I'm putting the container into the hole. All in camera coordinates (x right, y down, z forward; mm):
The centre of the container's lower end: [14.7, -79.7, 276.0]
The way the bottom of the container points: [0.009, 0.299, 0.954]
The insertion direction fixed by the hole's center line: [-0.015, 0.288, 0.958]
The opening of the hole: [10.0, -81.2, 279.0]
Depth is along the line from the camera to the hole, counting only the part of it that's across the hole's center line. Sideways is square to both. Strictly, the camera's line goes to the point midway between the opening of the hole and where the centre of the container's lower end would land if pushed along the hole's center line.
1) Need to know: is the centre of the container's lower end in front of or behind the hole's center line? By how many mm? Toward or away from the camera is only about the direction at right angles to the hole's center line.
In front, 2 mm
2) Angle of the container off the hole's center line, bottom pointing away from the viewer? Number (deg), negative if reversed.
-1
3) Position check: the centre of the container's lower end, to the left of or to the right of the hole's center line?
Right
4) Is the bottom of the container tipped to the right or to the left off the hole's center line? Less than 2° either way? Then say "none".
none
